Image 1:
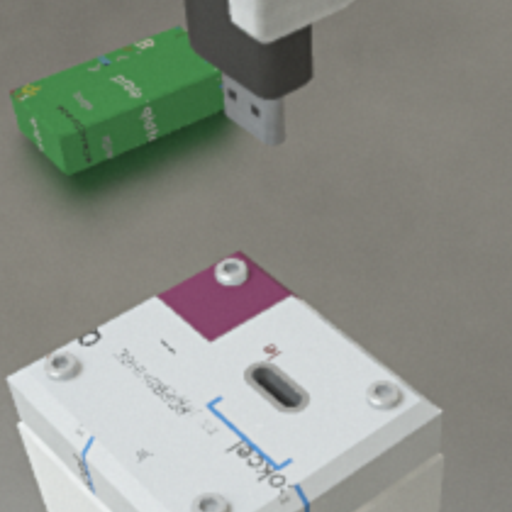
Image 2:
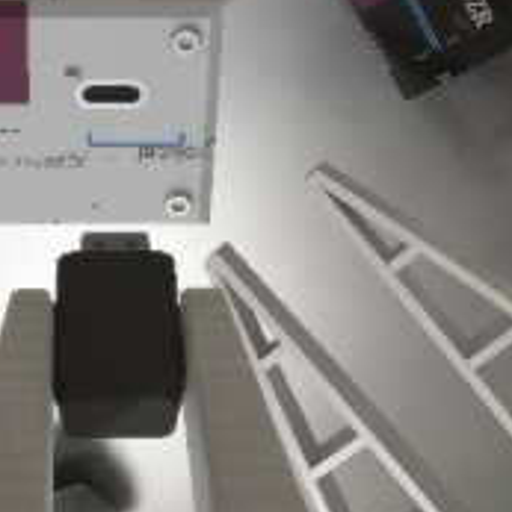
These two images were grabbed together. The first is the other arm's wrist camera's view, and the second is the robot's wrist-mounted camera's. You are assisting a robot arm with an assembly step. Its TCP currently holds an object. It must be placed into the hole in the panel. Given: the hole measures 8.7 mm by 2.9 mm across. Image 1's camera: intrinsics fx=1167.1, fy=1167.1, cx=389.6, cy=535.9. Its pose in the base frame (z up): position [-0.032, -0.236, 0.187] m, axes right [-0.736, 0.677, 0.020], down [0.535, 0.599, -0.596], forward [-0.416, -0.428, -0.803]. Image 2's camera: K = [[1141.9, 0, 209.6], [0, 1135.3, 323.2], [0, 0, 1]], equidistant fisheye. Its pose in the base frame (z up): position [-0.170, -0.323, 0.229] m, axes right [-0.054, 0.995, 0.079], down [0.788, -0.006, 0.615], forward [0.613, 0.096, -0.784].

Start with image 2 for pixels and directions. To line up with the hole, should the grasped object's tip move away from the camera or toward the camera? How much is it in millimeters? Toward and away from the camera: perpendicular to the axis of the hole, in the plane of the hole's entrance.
0.0 mm
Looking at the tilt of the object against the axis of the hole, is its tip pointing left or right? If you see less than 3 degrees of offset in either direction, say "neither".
neither
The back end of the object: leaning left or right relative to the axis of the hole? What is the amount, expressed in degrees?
0 degrees
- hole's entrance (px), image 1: [276, 387]
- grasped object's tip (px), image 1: [255, 127]
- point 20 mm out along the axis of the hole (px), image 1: [266, 266]
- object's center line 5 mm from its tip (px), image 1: [252, 82]
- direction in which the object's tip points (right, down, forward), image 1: [-0.02, 0.60, 0.80]
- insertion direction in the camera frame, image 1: [-0.02, 0.60, 0.80]
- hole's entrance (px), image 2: [111, 94]
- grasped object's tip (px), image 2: [114, 237]
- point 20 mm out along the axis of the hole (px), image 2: [112, 161]
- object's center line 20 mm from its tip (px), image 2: [117, 342]
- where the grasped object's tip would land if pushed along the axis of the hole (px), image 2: [112, 94]
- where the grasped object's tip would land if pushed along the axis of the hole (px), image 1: [277, 388]
